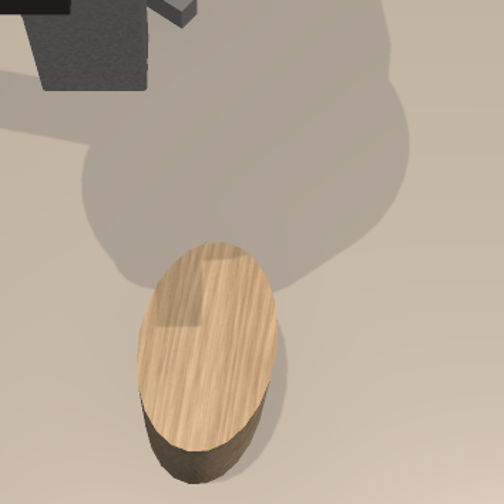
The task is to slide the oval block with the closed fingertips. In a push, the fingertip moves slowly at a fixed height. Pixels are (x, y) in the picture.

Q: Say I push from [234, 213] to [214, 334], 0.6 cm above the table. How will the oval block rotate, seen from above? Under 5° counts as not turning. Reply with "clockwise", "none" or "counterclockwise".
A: none
